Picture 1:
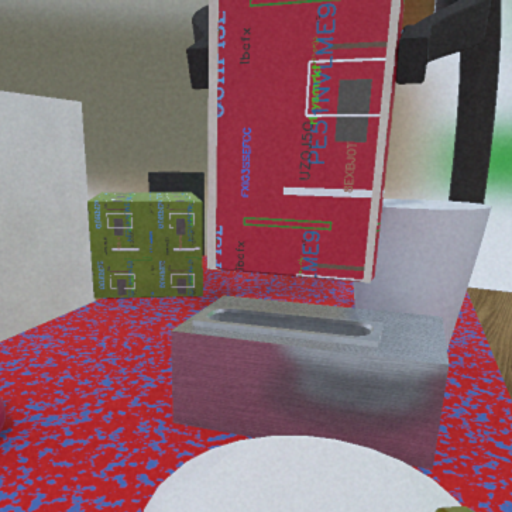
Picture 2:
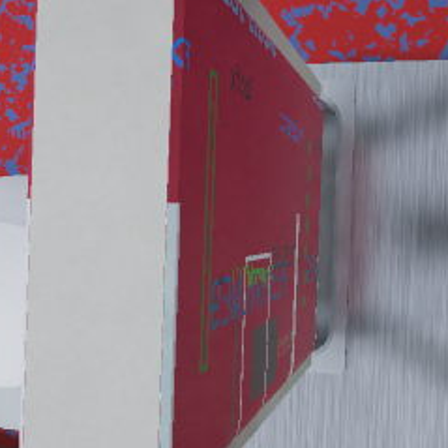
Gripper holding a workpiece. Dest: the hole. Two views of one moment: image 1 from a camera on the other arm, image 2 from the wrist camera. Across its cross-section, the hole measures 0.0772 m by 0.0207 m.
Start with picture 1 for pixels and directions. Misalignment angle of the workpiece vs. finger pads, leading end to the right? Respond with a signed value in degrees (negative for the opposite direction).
0
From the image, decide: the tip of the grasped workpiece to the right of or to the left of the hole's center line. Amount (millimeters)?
0 mm
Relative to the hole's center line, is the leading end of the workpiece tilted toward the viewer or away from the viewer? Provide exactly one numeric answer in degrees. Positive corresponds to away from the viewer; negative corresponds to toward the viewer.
0
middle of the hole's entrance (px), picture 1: (287, 321)
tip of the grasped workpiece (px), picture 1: (290, 272)
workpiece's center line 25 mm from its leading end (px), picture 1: (293, 216)
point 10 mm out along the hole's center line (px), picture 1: (288, 300)
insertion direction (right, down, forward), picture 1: [-0.01, 0.95, 0.32]
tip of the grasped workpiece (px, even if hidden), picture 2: (284, 225)
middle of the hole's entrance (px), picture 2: (298, 225)
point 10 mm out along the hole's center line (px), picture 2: (292, 225)
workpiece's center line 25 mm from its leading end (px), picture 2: (265, 225)
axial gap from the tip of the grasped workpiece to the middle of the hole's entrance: 24 mm
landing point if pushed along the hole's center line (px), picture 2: (298, 226)
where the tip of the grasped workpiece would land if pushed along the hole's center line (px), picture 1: (287, 321)
